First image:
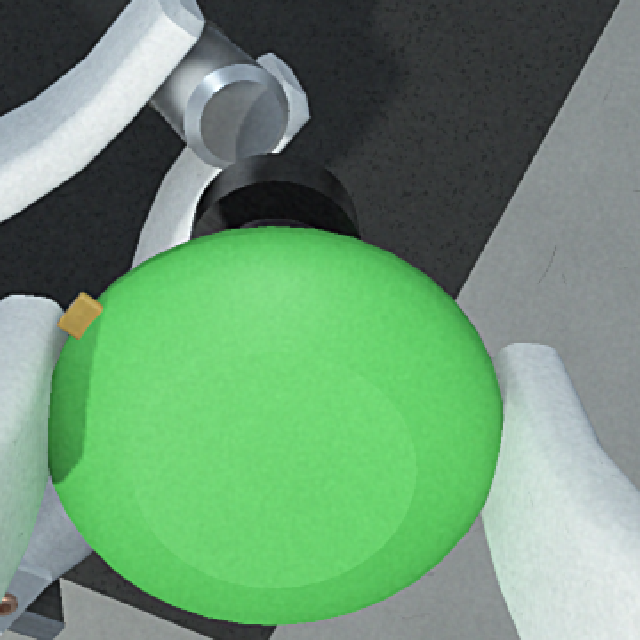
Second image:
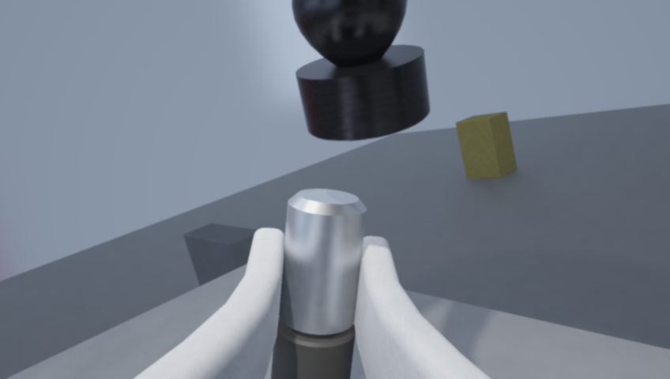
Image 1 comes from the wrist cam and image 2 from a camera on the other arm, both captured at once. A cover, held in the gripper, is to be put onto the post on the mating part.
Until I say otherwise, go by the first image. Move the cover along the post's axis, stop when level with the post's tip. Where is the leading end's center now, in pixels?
x=235, y=185
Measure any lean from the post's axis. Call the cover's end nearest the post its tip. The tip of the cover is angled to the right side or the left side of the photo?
It is angled to the right side.
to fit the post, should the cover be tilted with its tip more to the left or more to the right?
left
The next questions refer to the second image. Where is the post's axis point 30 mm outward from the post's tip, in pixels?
x=343, y=39
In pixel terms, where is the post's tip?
x=328, y=196
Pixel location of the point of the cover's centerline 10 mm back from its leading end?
x=359, y=62
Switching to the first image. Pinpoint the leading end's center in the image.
x=275, y=230
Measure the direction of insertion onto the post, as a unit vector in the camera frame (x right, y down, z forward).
[-0.37, -0.39, 0.84]
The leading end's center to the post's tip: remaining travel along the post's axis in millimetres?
16 mm
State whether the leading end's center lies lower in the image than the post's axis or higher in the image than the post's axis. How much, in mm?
9 mm lower
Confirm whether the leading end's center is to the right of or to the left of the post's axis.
Left
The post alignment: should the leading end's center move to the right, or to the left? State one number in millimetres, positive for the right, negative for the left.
1
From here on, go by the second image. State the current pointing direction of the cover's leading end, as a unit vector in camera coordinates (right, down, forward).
[0.18, 0.89, 0.42]
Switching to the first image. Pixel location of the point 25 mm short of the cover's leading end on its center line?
x=275, y=319
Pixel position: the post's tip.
x=241, y=122
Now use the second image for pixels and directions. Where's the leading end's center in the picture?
x=368, y=118
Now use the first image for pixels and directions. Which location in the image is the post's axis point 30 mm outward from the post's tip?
x=323, y=201
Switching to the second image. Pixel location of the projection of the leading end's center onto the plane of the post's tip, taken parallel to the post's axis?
x=358, y=208
